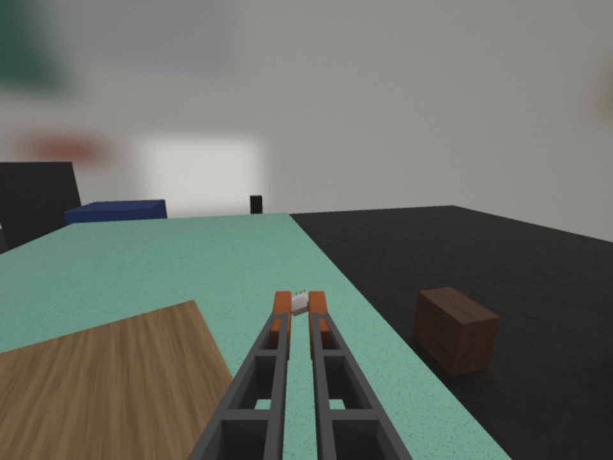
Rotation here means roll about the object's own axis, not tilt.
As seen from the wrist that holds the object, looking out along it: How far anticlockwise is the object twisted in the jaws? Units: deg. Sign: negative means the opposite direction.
23
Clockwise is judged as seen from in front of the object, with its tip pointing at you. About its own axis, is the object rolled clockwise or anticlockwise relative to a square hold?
clockwise
